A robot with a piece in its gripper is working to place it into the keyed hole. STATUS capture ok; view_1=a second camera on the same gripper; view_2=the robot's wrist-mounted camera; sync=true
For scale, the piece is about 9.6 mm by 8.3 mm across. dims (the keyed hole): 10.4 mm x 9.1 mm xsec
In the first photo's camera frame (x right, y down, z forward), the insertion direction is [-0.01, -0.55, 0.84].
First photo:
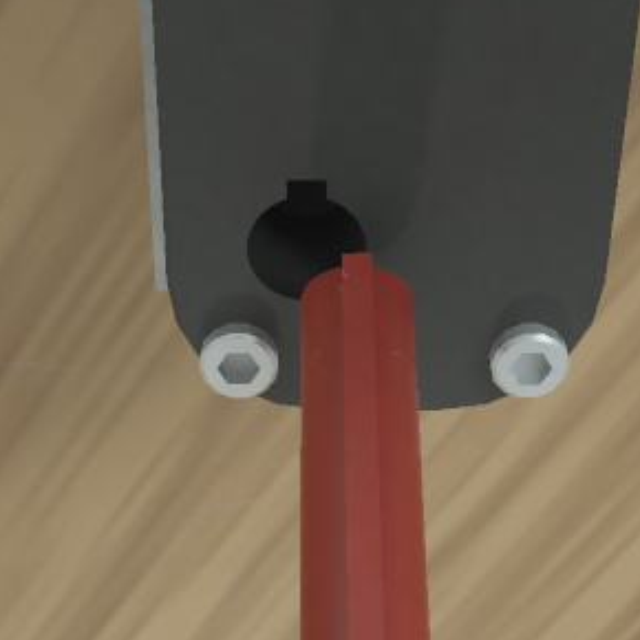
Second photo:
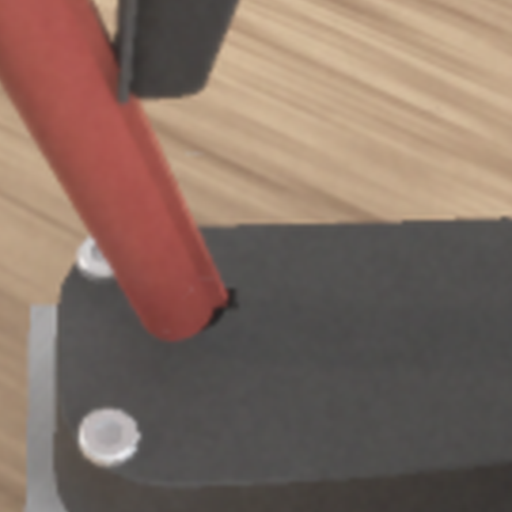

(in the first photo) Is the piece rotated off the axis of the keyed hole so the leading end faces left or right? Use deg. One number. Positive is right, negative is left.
1
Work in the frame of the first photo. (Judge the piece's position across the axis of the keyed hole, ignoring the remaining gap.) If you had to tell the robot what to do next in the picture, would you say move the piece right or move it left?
I'd say move it left.
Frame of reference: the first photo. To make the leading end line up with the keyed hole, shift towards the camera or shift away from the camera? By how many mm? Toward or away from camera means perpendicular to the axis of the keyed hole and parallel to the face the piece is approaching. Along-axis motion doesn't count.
Towards, 2 mm
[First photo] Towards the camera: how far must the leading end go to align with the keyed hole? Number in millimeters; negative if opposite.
2
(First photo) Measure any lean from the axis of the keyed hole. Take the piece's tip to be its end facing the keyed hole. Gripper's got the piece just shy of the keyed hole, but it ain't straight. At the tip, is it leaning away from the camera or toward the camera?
Toward
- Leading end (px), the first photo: (357, 301)
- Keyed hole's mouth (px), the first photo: (306, 249)
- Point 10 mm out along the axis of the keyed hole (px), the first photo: (307, 318)
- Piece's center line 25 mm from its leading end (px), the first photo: (364, 604)
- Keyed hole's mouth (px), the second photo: (187, 298)
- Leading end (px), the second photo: (177, 307)
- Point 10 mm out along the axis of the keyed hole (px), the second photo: (197, 251)
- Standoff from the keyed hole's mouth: 4 mm
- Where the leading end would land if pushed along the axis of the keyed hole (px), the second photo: (173, 326)
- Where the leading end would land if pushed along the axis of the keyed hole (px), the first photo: (355, 271)
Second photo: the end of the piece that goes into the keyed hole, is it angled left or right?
right
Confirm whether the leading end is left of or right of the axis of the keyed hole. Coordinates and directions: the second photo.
Left
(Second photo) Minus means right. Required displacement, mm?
-1 mm
